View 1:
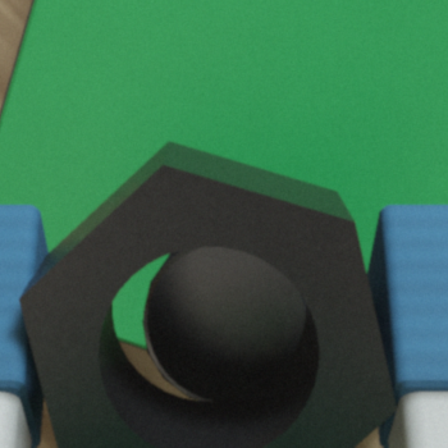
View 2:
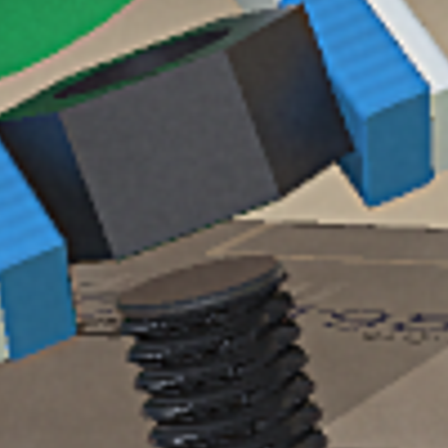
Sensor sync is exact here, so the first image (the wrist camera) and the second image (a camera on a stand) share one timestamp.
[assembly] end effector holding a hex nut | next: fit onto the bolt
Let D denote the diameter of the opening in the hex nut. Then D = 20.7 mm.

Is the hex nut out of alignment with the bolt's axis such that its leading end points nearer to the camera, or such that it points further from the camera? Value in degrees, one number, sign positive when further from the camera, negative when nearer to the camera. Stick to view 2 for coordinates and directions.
-2
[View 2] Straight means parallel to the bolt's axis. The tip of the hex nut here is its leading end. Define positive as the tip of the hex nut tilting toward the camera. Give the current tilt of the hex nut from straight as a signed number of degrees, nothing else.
2
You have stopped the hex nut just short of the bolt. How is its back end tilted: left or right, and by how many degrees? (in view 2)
Left, 7°
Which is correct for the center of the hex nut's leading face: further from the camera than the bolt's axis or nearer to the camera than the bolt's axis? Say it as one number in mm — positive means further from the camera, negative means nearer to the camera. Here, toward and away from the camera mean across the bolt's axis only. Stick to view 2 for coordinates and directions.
-3
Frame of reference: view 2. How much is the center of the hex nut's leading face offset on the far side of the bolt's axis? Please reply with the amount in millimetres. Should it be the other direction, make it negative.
-3
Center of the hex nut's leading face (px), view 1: [209, 307]
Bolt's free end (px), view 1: [226, 323]
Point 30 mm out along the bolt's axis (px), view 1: [196, 393]
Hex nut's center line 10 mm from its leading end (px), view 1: [209, 333]
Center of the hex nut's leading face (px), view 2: [198, 209]
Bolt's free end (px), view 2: [197, 280]
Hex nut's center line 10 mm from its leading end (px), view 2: [165, 123]
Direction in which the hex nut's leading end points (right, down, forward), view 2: [0.35, 0.92, 0.15]
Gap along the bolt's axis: 8 mm
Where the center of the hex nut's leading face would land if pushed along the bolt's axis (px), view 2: [216, 280]
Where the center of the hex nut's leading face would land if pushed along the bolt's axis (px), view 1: [216, 293]
